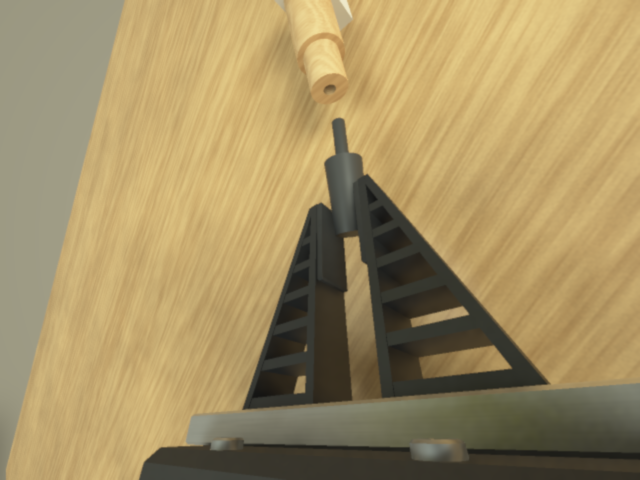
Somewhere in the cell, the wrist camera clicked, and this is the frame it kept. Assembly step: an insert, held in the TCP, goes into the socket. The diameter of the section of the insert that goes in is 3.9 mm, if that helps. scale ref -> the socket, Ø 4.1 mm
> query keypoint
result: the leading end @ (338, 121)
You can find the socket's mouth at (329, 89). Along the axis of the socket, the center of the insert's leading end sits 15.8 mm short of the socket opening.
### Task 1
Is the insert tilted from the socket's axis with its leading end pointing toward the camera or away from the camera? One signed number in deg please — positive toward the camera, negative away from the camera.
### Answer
3
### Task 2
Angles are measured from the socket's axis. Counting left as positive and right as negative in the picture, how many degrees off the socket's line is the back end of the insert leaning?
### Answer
7°
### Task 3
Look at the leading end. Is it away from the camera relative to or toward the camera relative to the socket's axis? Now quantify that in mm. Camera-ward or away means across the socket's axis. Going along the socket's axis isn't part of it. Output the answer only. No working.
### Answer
4.7 mm toward
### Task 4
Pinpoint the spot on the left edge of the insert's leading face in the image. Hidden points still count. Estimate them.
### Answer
(331, 123)
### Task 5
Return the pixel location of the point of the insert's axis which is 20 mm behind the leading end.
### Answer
(346, 187)
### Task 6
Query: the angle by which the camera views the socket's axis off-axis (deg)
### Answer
47
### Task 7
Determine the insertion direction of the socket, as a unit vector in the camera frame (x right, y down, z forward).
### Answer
[-0.20, -0.94, 0.26]
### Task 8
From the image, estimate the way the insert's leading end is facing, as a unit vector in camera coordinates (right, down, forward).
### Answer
[-0.10, -0.98, 0.18]
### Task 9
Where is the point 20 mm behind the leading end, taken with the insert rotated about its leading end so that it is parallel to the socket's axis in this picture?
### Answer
(354, 183)
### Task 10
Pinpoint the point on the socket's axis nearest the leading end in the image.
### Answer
(340, 131)
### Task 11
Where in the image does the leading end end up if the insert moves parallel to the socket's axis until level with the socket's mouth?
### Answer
(326, 78)
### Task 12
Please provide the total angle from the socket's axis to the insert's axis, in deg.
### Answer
8
